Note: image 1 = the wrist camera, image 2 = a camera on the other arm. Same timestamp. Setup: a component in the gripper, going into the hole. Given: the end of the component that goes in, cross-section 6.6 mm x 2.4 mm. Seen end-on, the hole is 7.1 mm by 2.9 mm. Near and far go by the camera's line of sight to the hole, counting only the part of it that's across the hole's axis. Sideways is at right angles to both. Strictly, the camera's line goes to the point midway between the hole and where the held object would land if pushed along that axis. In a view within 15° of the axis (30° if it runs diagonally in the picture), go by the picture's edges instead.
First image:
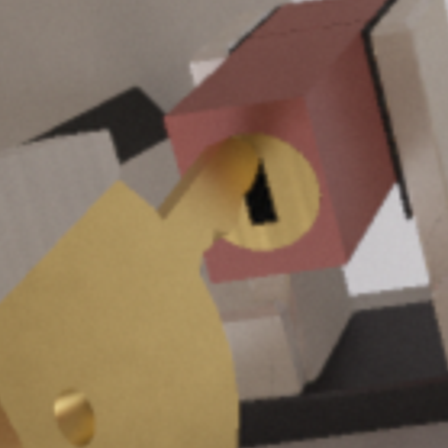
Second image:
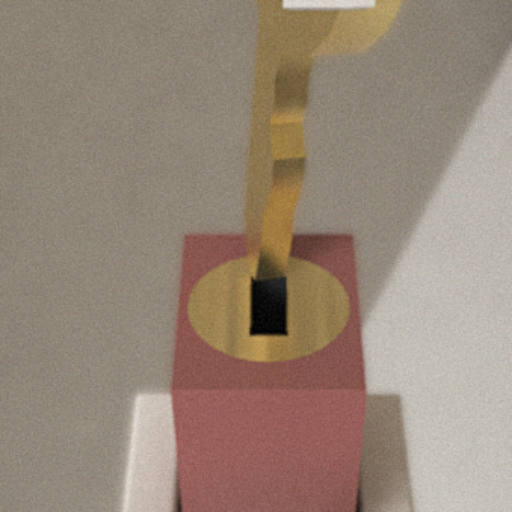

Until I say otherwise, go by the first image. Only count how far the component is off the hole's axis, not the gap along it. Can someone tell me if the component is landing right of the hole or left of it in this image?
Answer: It's landing left of it.

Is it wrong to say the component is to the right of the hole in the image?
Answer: Yes

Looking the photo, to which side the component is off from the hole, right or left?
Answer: Left

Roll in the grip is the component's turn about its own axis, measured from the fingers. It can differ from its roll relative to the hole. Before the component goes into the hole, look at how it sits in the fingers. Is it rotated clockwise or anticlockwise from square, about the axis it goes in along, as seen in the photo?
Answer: It's rotated anticlockwise from square.

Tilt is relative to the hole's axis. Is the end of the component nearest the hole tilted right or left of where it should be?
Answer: left

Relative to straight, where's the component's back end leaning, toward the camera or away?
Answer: It's leaning toward the camera.

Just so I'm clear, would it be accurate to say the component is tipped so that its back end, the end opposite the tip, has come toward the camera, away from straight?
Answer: Yes

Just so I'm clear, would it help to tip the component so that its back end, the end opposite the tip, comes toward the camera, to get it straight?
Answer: No

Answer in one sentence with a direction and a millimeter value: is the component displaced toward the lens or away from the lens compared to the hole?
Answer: It is displaced 2.4 mm toward the lens.

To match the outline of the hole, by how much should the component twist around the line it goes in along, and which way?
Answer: Clockwise, 16°.
